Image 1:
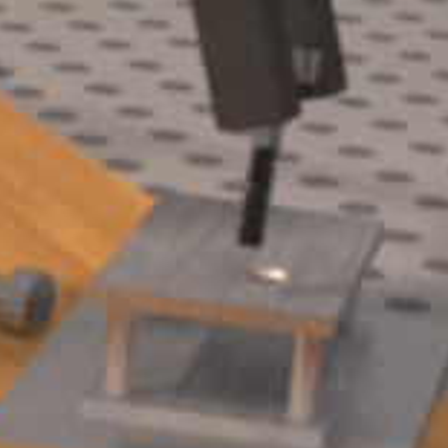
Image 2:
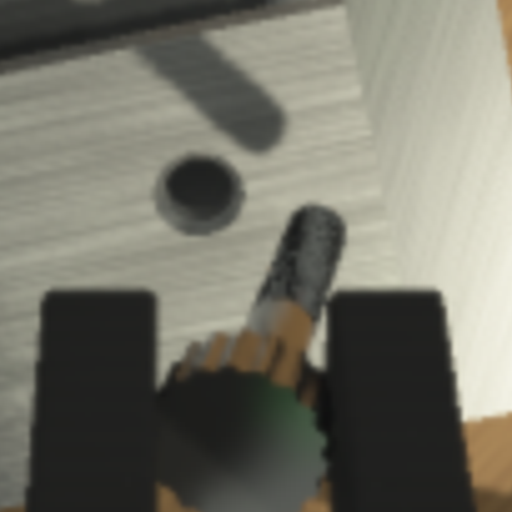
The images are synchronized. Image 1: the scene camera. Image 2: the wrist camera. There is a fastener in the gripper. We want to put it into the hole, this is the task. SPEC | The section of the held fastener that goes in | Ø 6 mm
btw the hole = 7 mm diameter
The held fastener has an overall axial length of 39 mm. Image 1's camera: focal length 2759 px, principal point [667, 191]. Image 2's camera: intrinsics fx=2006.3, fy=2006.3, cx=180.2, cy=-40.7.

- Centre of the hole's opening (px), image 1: [266, 276]
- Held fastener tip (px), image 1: [248, 247]
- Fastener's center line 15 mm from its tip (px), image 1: [261, 170]
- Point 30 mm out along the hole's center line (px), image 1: [279, 129]
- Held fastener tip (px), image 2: [317, 231]
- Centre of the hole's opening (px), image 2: [199, 194]
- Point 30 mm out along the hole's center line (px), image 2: [200, 340]
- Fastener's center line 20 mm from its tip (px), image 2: [280, 330]
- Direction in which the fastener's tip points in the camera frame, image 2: [0.23, -0.30, 0.93]
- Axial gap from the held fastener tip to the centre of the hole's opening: 9 mm
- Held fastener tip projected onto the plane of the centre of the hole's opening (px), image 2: [312, 191]
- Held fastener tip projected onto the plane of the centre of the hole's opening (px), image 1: [244, 292]
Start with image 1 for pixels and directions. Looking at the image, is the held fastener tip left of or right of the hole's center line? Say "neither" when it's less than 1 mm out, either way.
Left
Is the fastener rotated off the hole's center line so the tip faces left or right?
Left
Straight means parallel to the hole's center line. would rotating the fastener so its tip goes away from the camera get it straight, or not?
yes
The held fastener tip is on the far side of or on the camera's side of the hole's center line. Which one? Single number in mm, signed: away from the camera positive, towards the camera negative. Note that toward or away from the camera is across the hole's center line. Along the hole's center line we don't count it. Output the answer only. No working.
-11
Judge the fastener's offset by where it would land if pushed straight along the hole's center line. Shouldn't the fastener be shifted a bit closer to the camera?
No
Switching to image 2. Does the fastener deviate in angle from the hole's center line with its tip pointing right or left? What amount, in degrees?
13 degrees right
